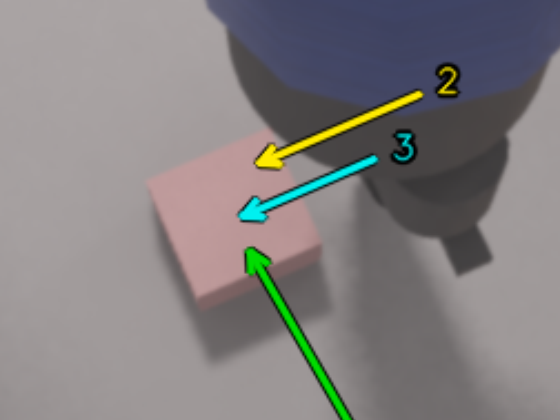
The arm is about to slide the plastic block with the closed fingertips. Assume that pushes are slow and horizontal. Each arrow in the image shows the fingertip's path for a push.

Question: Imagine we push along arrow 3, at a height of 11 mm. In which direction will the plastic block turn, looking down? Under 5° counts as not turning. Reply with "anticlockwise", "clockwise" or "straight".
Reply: straight

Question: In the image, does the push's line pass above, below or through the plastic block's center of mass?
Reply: Through it

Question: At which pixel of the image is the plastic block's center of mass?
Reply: (234, 220)

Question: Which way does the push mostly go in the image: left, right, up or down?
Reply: left
